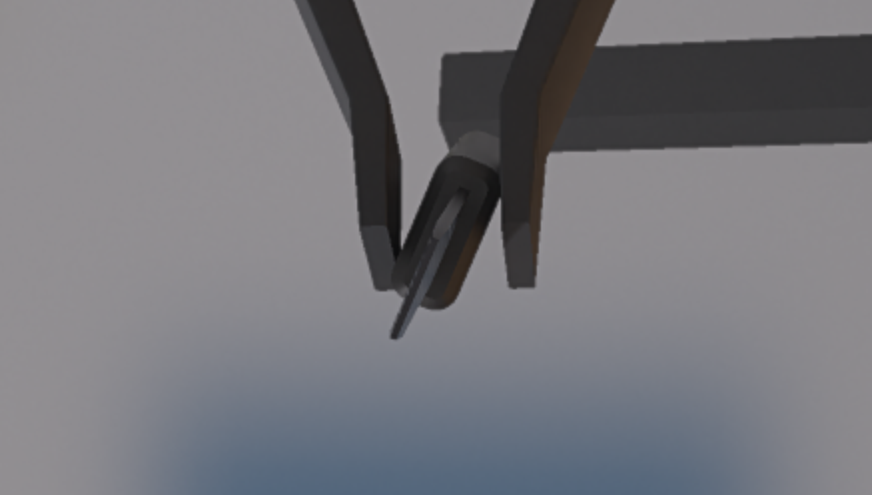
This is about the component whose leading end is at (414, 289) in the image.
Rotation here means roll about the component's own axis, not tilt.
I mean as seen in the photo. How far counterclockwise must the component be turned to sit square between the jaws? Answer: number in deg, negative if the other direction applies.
+25
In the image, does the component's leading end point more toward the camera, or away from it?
Toward
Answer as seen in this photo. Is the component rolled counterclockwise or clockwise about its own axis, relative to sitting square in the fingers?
Clockwise
